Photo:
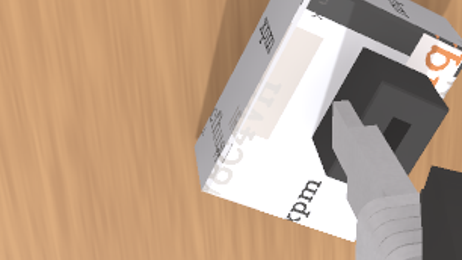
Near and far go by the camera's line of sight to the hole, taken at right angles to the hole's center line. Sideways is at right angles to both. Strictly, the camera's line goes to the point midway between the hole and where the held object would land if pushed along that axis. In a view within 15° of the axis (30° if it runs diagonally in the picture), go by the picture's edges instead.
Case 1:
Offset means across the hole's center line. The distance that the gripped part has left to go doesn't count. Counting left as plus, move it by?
-6.2 mm
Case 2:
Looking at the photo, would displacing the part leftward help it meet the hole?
No
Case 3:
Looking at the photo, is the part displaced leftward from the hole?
Yes
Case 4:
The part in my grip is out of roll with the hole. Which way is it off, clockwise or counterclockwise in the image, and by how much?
Counterclockwise, by 28°.
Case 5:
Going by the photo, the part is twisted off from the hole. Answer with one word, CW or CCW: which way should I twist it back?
CW
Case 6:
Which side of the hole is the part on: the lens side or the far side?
the lens side
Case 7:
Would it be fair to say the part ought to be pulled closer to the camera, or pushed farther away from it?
pushed
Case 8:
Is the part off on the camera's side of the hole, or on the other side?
the camera's side
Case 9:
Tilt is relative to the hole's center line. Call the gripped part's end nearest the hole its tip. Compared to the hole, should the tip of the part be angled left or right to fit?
Right.
